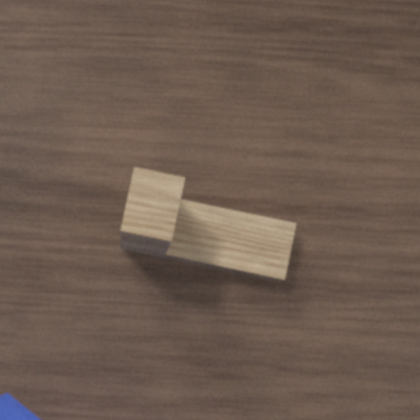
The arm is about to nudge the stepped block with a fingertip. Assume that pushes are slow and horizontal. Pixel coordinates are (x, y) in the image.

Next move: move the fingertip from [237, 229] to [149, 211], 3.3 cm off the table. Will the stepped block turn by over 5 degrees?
No
